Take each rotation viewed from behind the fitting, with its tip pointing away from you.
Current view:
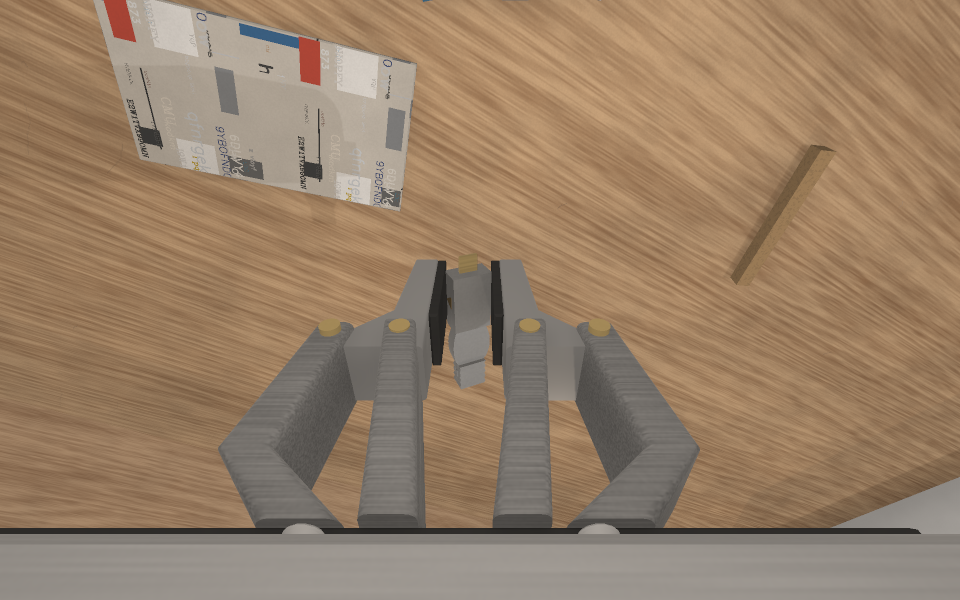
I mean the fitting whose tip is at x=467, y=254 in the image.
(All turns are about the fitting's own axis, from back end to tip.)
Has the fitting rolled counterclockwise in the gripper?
no

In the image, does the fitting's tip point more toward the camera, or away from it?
toward

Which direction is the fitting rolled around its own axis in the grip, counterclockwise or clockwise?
clockwise
